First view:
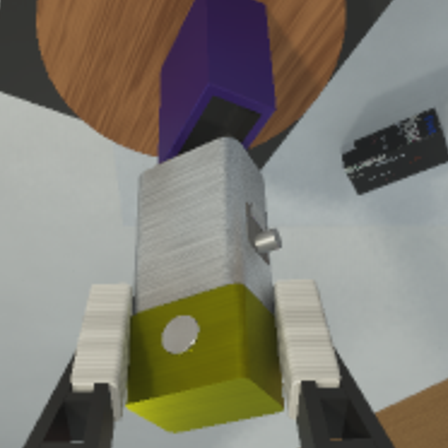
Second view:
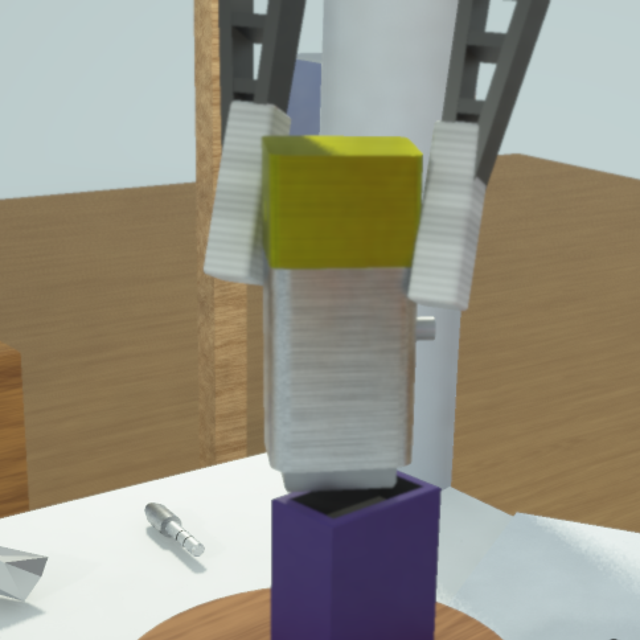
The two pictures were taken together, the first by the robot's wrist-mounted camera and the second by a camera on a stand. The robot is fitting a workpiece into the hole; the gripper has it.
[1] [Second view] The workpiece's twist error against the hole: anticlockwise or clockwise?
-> The twist error is clockwise.

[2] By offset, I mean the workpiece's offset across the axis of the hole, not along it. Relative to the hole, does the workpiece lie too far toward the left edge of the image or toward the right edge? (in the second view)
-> It lies too far toward the left edge.

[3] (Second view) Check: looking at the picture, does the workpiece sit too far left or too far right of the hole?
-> Too far left

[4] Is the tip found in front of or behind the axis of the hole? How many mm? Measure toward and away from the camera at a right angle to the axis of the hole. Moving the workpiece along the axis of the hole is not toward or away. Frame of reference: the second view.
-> 2.0 mm in front

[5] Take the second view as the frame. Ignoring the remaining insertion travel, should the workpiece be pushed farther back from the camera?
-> Yes.

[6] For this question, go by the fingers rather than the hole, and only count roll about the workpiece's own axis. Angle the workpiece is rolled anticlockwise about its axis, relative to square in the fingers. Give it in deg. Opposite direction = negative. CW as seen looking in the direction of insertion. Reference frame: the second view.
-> 29

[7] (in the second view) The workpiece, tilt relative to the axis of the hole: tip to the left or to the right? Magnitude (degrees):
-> 1 degree right

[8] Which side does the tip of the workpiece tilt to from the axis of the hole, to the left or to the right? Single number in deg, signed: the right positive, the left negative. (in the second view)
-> 1
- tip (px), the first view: [200, 161]
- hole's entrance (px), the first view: [213, 142]
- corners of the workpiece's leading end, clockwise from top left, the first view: [155, 165], [229, 133], [246, 158], [175, 187]
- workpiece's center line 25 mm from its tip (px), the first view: [202, 232]
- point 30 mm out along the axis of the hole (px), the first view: [216, 225]
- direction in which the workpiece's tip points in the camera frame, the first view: [0.01, -0.88, 0.47]
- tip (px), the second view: [337, 479]
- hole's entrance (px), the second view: [357, 492]
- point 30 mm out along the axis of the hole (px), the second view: [361, 365]
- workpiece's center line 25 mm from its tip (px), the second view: [338, 373]
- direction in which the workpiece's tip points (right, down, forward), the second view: [-0.05, 0.94, 0.35]
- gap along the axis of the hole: 3.8 mm
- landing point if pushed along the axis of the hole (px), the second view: [337, 495]
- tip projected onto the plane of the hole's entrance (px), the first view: [200, 152]

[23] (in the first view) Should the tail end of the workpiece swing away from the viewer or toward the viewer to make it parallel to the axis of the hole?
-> toward

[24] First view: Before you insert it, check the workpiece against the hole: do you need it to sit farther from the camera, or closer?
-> Closer
